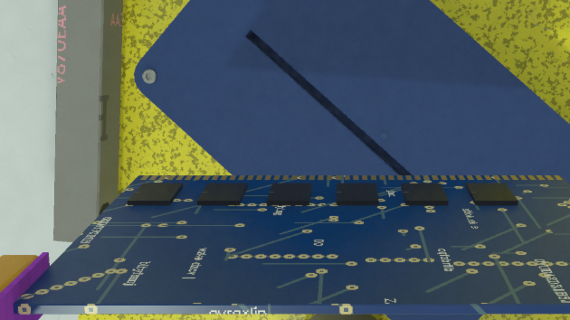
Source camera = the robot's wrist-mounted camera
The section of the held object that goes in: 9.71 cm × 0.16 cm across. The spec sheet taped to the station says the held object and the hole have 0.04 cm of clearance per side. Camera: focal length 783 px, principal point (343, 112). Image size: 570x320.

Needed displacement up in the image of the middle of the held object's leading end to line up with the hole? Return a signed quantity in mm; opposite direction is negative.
2

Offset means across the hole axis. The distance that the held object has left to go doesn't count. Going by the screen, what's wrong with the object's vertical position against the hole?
It's low

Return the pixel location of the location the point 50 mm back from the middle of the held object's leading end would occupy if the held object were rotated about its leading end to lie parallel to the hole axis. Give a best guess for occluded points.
(313, 226)

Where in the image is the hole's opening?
(374, 146)

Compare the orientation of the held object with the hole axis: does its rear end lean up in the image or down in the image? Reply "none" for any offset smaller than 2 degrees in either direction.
down

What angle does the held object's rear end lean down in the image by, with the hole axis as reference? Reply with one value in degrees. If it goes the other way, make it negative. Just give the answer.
6

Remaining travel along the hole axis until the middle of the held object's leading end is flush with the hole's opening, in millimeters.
Hard to tell from nearly end-on: probably 40 to 64 mm. A look from the side would settle it.

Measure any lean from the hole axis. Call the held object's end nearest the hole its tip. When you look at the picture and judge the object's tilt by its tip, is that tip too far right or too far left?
The tip is too far left.

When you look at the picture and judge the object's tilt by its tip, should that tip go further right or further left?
The tip should go further right.

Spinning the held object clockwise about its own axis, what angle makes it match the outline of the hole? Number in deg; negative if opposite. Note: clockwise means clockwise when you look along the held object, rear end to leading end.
41

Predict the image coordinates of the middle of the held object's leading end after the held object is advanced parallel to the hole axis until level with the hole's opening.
(367, 153)

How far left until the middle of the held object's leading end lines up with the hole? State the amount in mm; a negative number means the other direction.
-2

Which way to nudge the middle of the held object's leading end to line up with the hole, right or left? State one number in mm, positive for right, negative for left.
2

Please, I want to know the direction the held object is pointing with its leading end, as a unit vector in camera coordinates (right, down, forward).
[0.00, -0.19, 0.98]

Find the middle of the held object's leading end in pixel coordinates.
(349, 178)
